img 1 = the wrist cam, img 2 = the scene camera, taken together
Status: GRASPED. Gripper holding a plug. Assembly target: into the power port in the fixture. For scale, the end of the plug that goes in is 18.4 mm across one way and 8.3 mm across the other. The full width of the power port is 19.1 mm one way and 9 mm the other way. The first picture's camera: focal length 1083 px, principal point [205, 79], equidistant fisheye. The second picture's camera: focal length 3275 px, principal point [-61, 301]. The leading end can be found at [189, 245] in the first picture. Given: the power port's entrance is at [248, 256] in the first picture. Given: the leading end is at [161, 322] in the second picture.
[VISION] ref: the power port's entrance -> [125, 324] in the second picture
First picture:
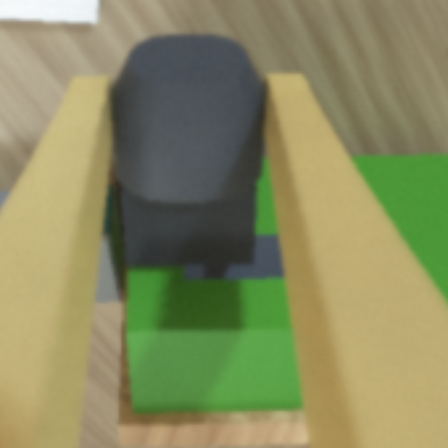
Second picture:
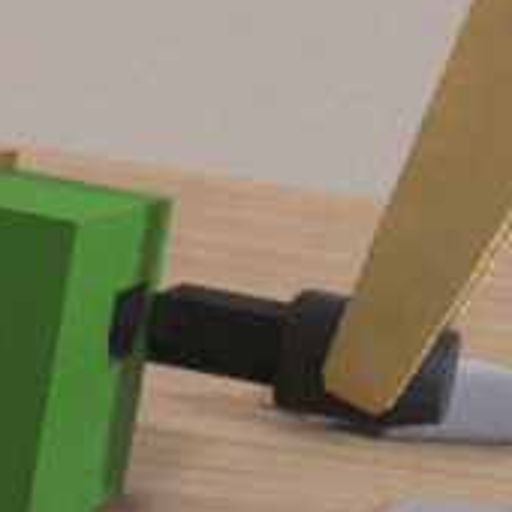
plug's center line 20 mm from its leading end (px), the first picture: [188, 143]
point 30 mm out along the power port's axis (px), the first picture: [255, 99]
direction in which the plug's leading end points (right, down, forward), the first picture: [0.00, 0.79, 0.61]
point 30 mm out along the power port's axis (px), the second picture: [382, 374]
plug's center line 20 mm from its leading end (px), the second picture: [328, 354]
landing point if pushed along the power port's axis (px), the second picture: [140, 318]
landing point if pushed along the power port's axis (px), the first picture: [190, 257]

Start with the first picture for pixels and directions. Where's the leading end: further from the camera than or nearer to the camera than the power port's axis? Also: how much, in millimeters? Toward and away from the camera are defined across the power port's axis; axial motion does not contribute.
0.5 mm nearer

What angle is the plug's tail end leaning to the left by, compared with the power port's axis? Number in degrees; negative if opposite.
0

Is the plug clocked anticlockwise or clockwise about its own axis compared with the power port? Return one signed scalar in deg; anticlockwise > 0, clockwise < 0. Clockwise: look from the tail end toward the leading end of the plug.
0
